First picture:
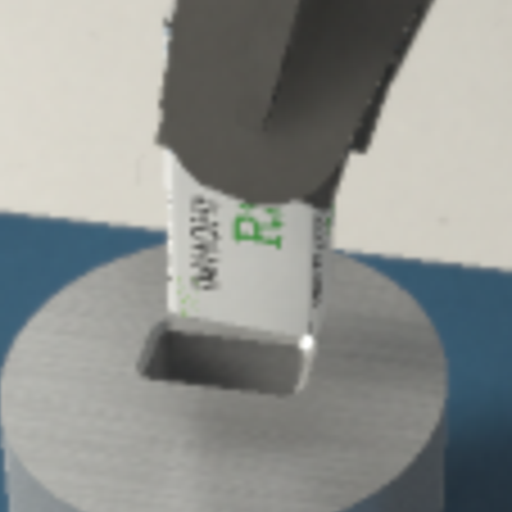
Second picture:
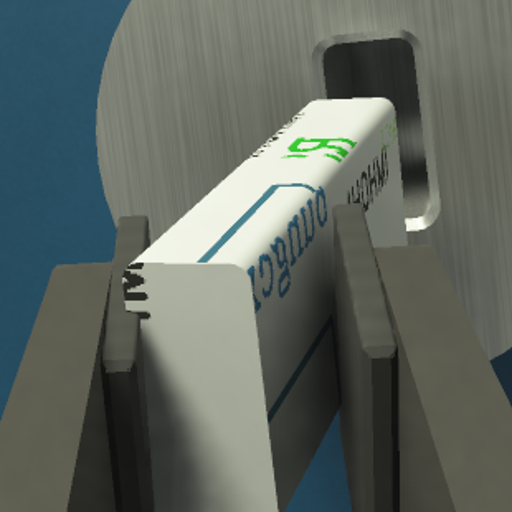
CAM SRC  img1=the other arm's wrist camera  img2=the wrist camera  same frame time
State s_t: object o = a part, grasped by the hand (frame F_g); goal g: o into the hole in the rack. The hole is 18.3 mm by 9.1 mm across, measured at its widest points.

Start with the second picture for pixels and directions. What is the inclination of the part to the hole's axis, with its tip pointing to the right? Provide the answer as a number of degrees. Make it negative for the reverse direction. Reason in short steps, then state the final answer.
Tip at (357, 191)
30 mm back along its center line: (261, 318)
If it were straight, that would be at (314, 293)
The difference has a component of 53.3 px to the left
At about 14.2 px/mm, that's 53.3 / 14.2 = 3.8 mm
Its rear end leans asin(3.8 / 30) = 7° that way, so its tip points to the right
Final answer: +7
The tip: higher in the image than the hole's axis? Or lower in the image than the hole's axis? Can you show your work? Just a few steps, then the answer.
Tip at (357, 191), hole at (375, 133)
Gap along the axis ≈ 10.1 mm
Pushed straight in, it lands at (367, 168)
Its miss has a component of 35.2 px toward the bottom of the picture
Scale that way ≈ 9.87 px/mm
Offset = 35.2 / 9.87 = 3.6 mm
Final answer: Lower
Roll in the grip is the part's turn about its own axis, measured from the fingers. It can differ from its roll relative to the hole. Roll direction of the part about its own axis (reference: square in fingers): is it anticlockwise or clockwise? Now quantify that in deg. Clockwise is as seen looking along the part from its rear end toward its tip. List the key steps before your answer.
Across its tip, its midline runs from (313, 192) to (402, 191)
Square in the fingers, that would run from (313, 189) to (402, 193)
So it's rolled about 3° anticlockwise
Final answer: Anticlockwise, 3°
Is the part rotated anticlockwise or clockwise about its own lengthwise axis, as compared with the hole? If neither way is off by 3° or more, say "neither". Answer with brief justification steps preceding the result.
Across its tip, its midline runs from (313, 192) to (402, 191)
Matched to the hole, that would run from (313, 193) to (402, 189)
So it's rolled about 2° clockwise
Final answer: neither
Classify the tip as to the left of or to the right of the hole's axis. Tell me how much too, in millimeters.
Left, 0.7 mm
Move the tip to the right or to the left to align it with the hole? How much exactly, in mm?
Right, 0.7 mm
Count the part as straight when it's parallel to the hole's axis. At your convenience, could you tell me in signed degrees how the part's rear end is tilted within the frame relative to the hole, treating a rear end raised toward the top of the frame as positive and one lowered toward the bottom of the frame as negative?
-4°
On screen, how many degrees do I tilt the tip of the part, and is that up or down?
4°, down
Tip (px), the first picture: (251, 299)
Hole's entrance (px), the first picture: (226, 356)
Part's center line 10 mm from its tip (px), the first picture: (251, 238)
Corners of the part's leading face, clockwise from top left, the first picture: (187, 260), (333, 286), (316, 340), (166, 312)
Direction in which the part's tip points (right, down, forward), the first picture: [-0.07, 0.79, 0.61]
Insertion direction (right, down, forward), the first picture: [-0.04, 0.87, 0.49]
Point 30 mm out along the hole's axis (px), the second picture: (341, 208)
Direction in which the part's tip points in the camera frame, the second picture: [0.34, -0.21, 0.92]
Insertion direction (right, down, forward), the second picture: [0.22, -0.14, 0.97]
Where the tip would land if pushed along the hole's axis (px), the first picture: (252, 366)
